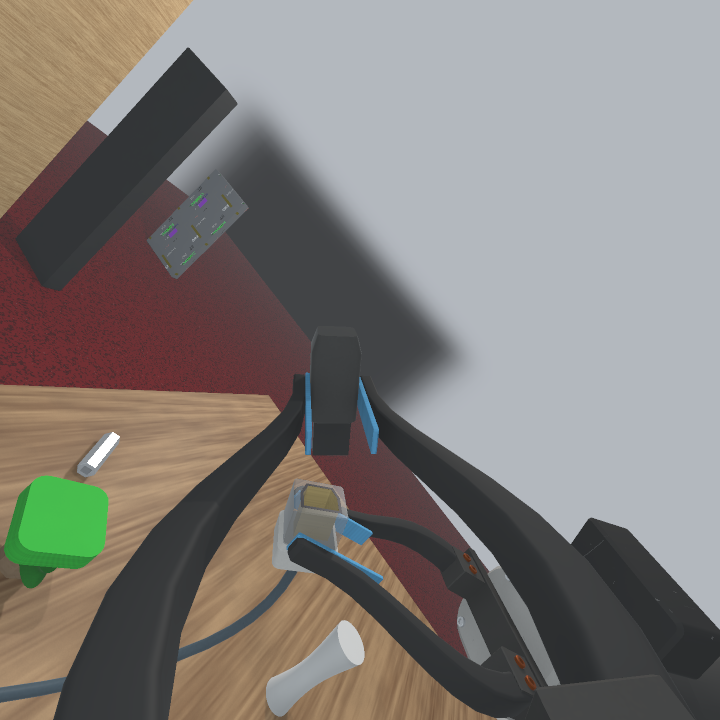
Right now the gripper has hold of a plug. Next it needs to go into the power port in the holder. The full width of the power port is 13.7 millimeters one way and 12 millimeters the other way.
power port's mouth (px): (320, 497)
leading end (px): (329, 447)
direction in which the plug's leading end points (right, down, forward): [-0.08, 0.94, 0.33]
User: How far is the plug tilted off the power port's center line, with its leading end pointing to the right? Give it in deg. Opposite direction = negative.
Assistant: 14
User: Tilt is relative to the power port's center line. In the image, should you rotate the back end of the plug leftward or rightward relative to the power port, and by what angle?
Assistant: Rightward, 14°
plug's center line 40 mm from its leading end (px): (335, 348)
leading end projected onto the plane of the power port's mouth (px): (314, 489)
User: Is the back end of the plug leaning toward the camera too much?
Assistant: Yes
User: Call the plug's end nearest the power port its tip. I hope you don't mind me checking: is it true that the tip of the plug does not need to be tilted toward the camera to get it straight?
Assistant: No
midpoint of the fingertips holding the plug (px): (332, 382)
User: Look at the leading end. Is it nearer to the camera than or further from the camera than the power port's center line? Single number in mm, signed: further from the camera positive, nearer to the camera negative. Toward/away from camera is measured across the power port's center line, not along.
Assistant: 3
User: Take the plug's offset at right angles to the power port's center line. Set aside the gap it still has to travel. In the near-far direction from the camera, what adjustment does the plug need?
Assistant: Move it nearer the camera.
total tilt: 14°
